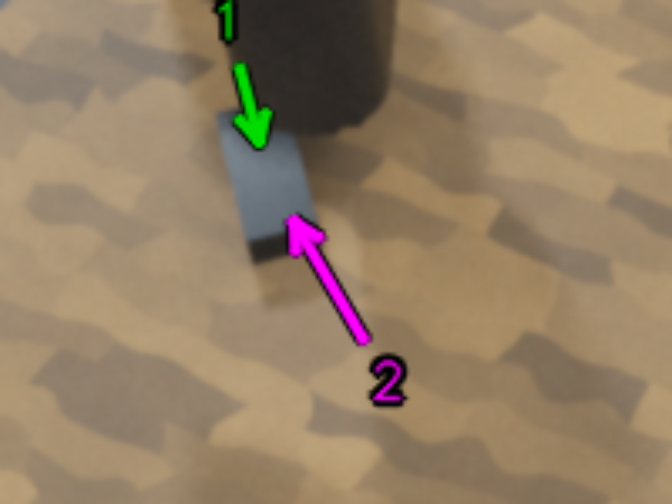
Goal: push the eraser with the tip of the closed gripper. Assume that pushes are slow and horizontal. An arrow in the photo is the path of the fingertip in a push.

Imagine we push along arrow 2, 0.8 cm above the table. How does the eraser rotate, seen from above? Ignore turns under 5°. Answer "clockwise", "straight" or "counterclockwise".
straight
